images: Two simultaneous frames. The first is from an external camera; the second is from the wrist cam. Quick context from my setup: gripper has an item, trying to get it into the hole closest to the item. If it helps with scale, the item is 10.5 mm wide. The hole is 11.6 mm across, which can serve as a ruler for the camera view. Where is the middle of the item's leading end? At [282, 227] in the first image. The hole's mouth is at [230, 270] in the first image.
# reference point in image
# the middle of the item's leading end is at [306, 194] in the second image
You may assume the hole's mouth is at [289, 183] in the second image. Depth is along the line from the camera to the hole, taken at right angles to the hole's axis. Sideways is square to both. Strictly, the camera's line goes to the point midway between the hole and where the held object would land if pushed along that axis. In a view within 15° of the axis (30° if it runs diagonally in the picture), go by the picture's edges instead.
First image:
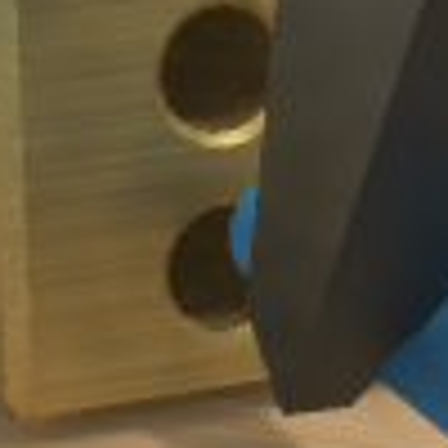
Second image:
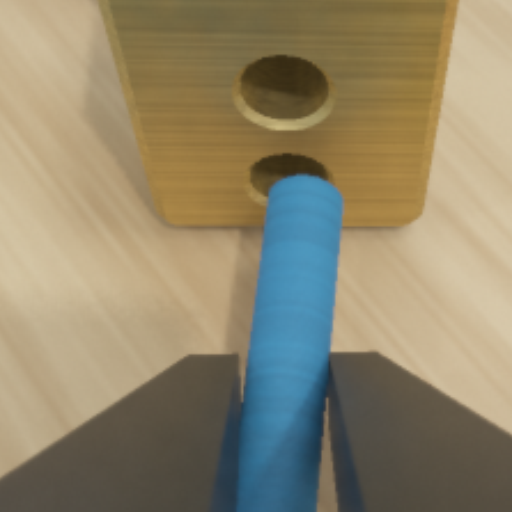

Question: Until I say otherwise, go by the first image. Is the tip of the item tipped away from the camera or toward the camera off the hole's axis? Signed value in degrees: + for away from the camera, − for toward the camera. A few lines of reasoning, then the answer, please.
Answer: Tip at [282, 227]
30 mm back along its center line: [401, 317]
If it were straight, that would be at [432, 312]
The difference has a component of 23.1 px toward the camera
At about 10.57 px/mm, that's 23.1 / 10.57 = 2.2 mm
Its back end leans asin(2.2 / 30) = 4° that way, so its tip points away from the camera
=> 4
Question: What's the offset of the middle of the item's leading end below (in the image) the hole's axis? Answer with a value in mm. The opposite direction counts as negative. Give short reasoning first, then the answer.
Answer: Tip at [282, 227], hole at [230, 270]
Gap along the axis ≈ 5.6 mm
Pushed straight in, it lands at [256, 212]
Its miss has a component of 62.9 px up in the image
Scale that way ≈ 11.32 px/mm
Offset = 62.9 / 11.32 = 5.6 mm
=> -5.6
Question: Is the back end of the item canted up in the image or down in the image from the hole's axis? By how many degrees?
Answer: 3 degrees down
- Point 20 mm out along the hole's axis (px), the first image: [325, 327]
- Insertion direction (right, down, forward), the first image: [-0.42, -0.17, 0.89]
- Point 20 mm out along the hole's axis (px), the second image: [288, 301]
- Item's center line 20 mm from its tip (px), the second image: [293, 318]
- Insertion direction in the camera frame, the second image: [-0.03, -0.92, 0.40]
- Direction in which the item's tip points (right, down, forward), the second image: [0.06, -0.91, 0.40]
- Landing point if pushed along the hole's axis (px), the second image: [306, 161]
